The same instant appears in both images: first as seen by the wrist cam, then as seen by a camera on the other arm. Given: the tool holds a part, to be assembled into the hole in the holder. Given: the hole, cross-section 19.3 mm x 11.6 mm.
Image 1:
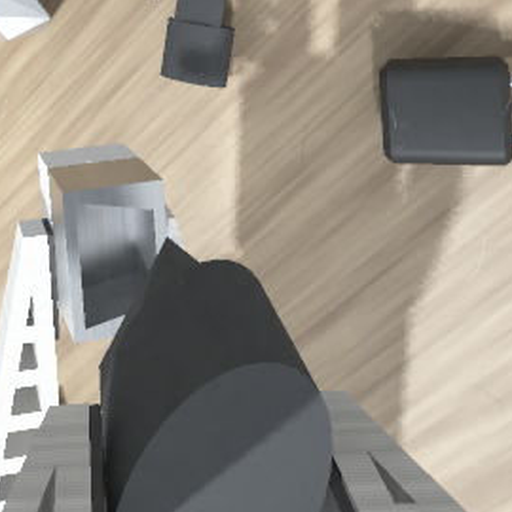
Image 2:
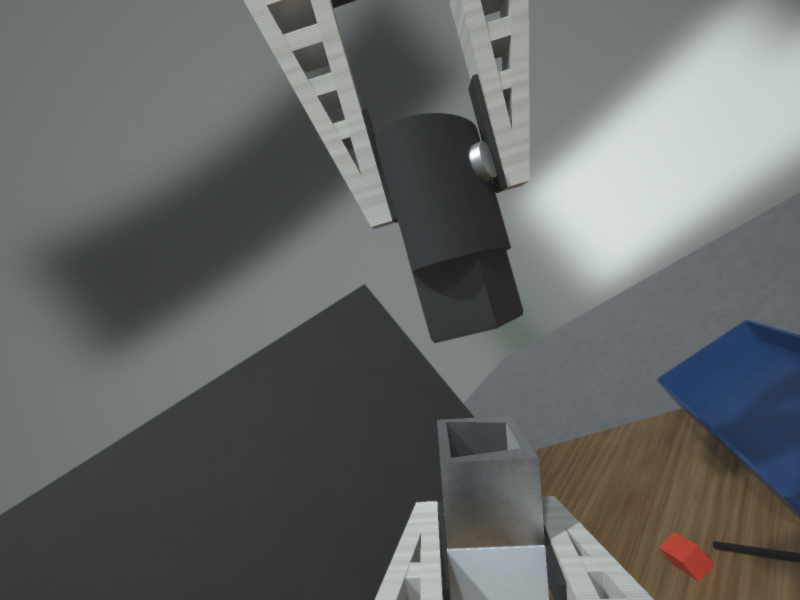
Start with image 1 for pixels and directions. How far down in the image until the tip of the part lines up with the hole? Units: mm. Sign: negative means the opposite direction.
0
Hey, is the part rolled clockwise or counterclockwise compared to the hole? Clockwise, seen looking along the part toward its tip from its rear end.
clockwise
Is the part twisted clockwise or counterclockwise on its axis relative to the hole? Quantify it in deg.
31 deg clockwise
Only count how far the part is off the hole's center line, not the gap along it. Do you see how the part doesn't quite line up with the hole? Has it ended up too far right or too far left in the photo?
It's ended up too far right.
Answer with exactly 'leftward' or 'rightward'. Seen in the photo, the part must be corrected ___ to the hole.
leftward
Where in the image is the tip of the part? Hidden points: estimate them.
(172, 318)
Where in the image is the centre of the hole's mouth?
(118, 261)
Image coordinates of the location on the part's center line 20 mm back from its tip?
(193, 404)
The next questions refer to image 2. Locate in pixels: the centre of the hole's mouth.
(480, 436)
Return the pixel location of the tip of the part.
(483, 327)
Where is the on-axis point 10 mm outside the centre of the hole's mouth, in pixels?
(476, 381)
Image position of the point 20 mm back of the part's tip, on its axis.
(452, 220)
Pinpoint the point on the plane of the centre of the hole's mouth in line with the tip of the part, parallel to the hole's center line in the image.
(491, 435)
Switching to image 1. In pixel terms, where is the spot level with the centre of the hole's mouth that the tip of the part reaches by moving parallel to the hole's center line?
(131, 260)
